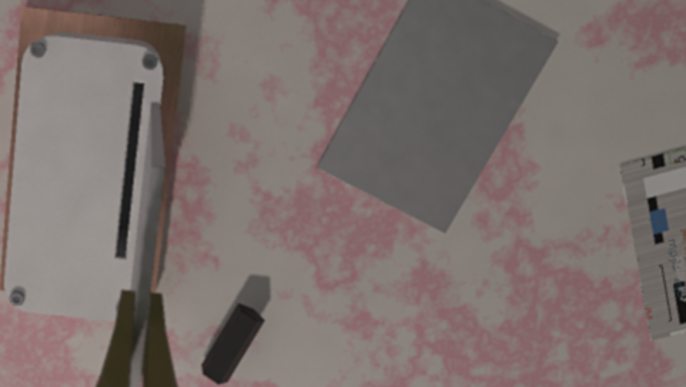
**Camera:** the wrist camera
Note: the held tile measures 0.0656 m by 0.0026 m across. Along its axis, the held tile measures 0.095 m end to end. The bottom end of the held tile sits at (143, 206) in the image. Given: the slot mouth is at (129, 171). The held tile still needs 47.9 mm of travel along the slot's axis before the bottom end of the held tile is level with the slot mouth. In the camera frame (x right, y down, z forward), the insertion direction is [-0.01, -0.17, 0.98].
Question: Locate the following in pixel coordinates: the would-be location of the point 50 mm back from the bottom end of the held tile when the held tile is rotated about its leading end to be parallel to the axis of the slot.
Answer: (142, 257)
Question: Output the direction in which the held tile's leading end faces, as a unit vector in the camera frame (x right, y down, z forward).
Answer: [-0.01, -0.17, 0.98]
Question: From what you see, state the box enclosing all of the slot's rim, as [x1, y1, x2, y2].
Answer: [115, 82, 144, 258]
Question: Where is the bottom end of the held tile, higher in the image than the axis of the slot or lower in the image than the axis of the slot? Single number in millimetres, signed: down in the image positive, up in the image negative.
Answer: 0.5
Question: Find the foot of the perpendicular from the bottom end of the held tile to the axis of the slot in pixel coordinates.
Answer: (125, 204)
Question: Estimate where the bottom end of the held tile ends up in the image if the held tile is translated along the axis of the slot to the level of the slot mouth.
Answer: (144, 173)
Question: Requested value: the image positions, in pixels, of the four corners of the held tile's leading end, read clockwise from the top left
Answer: (150, 102), (159, 103), (136, 305), (128, 304)
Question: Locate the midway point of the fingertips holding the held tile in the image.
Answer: (139, 308)
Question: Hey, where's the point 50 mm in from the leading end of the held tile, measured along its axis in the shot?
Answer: (142, 257)
